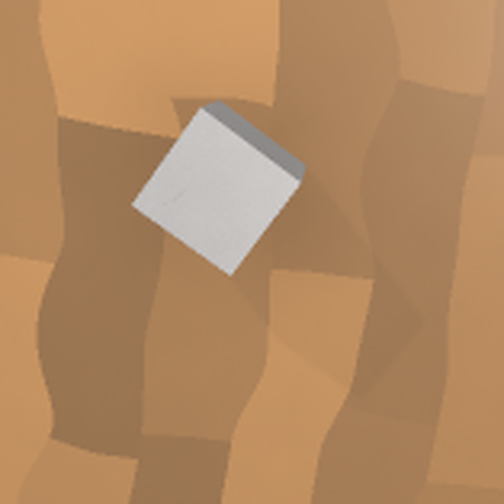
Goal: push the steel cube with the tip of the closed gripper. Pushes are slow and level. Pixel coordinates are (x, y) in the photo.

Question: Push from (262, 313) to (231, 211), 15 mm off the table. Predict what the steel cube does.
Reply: It slides, and turns clockwise by about 10° (seen from above).
